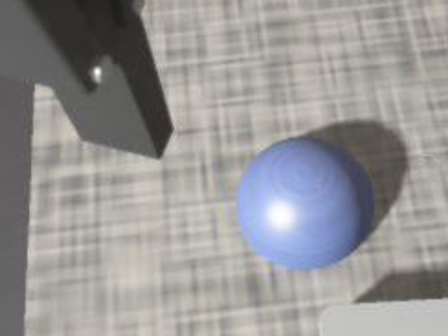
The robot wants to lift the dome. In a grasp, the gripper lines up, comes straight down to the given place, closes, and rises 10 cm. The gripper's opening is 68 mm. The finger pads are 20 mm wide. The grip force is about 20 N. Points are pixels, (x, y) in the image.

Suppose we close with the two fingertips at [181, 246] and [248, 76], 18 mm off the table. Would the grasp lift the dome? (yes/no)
no
